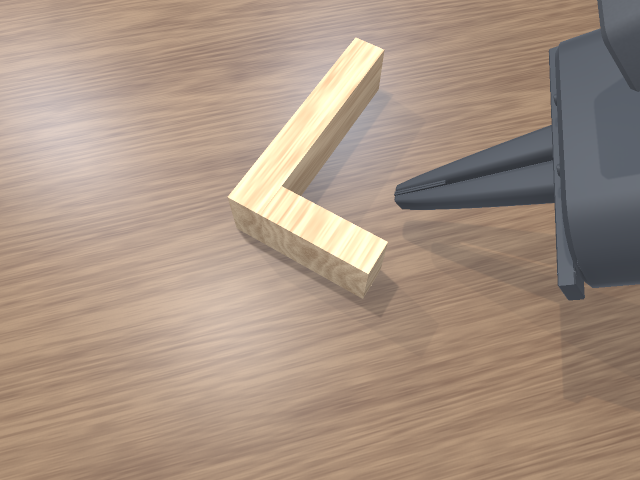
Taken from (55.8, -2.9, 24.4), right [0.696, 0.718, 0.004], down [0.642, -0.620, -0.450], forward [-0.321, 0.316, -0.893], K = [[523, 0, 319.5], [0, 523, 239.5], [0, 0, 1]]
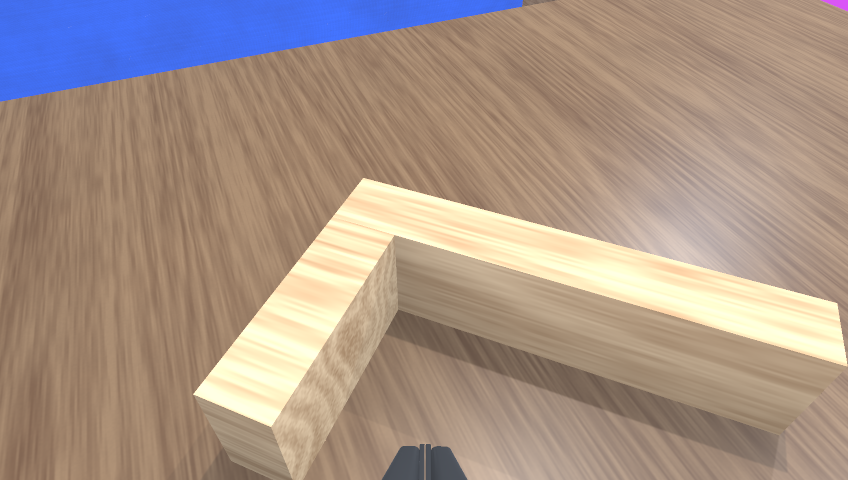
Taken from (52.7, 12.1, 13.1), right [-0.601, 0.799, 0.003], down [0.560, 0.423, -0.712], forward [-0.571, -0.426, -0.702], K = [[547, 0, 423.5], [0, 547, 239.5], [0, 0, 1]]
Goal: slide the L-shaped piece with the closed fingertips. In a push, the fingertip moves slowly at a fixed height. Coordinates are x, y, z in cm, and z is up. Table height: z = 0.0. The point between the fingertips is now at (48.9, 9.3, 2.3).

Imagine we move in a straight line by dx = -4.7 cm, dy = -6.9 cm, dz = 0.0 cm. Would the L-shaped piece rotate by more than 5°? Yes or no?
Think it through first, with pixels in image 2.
The push goes from (425, 462) to (337, 204).
In image 2, it goes mostly up.
The center of mass is at (483, 310). Projected to the push's height, it's at (485, 293).
The push's line passes left of the center of mass.
Pushing up, left of the center of mass, turns it clockwise.
Answer: Yes

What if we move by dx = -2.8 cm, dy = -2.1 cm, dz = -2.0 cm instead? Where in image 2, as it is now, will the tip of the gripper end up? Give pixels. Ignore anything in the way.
(424, 365)
